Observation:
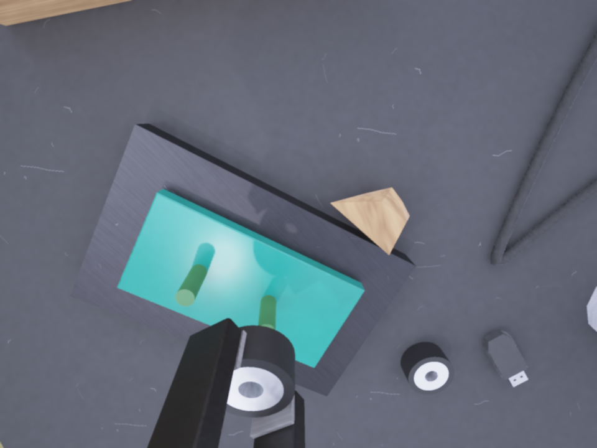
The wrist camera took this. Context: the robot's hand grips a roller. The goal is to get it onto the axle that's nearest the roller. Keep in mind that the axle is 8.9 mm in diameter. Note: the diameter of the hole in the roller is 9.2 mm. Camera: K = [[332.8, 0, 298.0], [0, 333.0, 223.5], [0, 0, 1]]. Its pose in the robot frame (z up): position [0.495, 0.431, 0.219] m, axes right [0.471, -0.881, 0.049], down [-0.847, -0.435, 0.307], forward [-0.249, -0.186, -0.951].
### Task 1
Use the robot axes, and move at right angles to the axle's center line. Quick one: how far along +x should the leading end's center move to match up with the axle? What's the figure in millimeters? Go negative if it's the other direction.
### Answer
-7
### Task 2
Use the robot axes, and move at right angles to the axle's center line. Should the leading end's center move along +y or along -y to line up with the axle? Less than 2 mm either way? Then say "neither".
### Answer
-y
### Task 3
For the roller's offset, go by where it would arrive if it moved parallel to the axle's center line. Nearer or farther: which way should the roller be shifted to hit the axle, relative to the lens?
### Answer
Farther
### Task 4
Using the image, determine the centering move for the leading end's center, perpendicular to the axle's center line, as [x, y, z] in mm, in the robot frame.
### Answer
[-6.7, -6.7, 0.0]
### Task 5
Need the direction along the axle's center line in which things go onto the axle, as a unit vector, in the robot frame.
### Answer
[0.00, 0.00, -1.00]
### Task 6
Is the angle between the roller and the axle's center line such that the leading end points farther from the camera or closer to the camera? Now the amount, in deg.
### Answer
closer, 10°
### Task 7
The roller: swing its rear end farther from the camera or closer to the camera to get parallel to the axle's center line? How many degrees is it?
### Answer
closer, 10°
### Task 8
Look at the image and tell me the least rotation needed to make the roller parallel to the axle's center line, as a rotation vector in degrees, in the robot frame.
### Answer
[-2, 10, 0]
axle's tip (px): [266, 331]
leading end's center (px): [256, 353]
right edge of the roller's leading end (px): [295, 356]
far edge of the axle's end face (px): [265, 339]
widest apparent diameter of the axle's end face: 18 px
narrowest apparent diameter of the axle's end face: 15 px
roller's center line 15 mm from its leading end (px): [251, 386]
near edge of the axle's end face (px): [267, 324]
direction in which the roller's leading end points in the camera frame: [0.00, -0.46, 0.89]
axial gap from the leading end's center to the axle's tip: 26 mm
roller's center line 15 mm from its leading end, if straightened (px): [253, 381]
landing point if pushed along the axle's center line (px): [259, 315]
